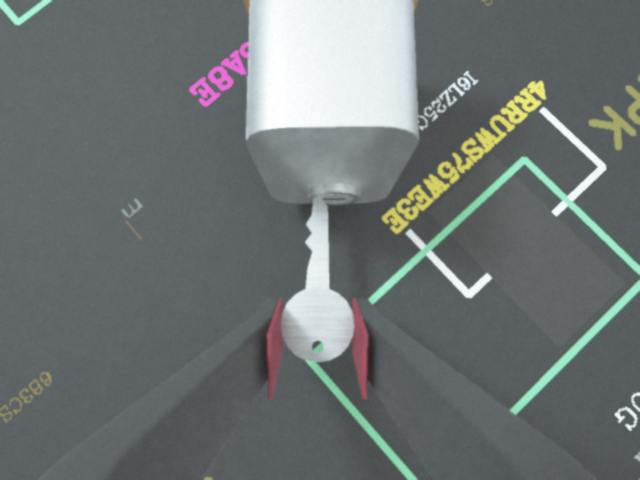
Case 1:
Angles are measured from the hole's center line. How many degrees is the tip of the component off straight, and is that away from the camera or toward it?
6°, away from the camera

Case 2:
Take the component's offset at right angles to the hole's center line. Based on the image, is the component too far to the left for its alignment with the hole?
Yes

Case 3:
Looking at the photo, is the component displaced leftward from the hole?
Yes
